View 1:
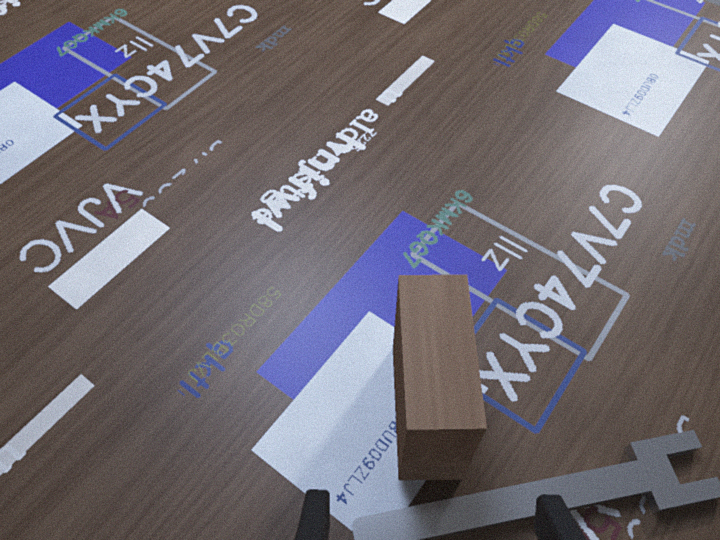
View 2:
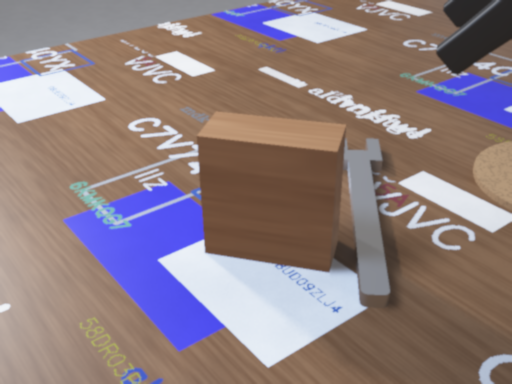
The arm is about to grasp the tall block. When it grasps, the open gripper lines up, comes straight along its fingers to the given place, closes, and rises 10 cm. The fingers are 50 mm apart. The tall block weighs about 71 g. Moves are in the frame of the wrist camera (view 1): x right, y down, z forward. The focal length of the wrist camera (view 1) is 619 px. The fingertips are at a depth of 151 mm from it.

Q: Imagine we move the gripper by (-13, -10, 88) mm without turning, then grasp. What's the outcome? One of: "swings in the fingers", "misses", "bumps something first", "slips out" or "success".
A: bumps something first

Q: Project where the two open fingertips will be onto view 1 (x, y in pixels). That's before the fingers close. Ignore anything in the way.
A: (308, 395) and (437, 397)

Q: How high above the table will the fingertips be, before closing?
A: 50 mm
